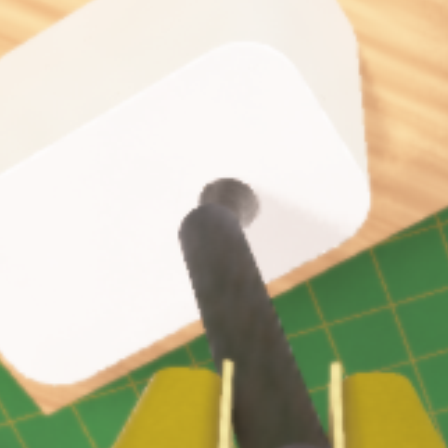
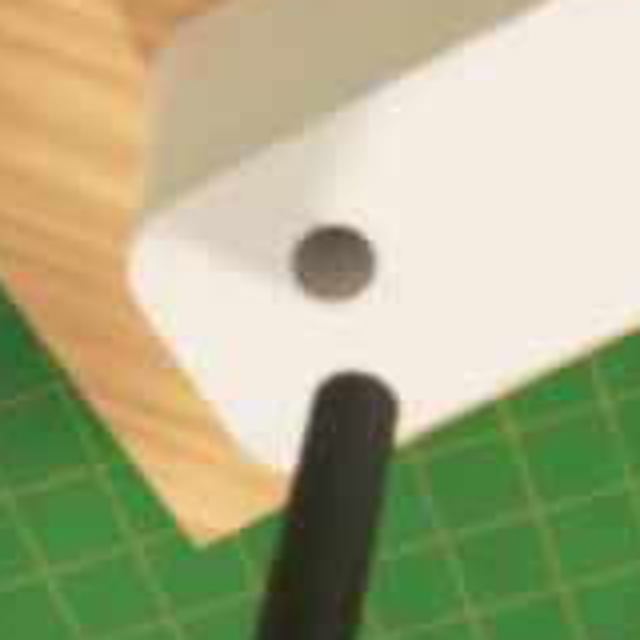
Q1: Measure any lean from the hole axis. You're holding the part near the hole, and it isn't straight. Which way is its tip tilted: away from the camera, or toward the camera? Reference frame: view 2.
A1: toward
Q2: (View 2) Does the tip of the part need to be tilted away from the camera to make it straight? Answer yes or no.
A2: yes
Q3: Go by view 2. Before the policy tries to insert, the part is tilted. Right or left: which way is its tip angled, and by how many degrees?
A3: Right, 10.1 degrees
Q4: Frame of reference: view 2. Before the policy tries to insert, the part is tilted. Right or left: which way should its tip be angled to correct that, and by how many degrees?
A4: Left, 10.1 degrees
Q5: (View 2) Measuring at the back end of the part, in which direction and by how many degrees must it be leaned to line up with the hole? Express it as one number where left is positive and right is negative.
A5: -10.1°
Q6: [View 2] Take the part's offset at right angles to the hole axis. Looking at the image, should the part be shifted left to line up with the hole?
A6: Yes
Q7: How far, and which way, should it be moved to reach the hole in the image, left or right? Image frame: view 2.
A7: 0.9 mm left
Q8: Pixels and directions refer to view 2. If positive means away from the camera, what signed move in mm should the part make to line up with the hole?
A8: -5.2 mm
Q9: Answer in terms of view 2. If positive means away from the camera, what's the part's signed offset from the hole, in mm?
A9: +5.2 mm
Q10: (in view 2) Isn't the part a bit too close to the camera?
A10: No
